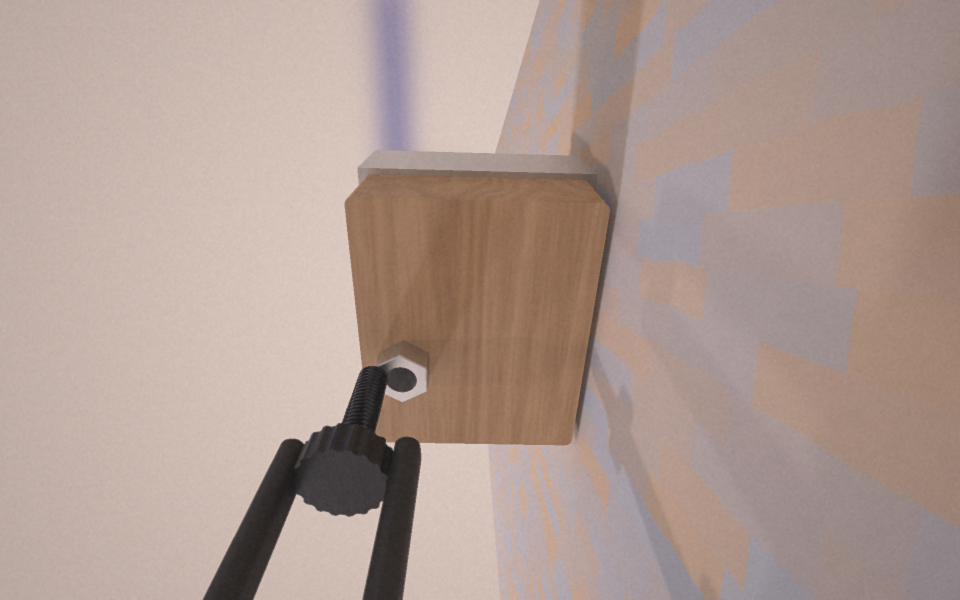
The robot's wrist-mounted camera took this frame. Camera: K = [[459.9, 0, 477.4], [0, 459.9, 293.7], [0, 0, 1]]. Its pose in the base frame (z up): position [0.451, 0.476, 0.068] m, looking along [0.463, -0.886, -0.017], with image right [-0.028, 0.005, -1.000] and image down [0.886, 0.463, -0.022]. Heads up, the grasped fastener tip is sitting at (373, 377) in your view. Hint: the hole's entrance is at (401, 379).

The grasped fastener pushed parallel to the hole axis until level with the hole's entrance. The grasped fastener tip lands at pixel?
(373, 376)

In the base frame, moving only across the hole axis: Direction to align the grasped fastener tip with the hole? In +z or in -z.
-z

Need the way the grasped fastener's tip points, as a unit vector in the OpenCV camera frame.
[-0.01, -0.46, 0.89]

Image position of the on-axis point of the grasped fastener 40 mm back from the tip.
(343, 475)

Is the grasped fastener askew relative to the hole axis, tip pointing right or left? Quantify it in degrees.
0°

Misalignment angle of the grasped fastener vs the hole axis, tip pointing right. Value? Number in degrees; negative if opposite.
0

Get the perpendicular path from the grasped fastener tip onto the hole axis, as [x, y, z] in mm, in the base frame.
[1.1, 0.0, -9.0]

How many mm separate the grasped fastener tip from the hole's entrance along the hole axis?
0.2 mm

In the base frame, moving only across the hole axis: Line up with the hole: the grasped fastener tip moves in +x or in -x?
+x

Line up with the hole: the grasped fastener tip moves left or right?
Right

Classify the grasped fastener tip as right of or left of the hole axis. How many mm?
Left, 8.9 mm
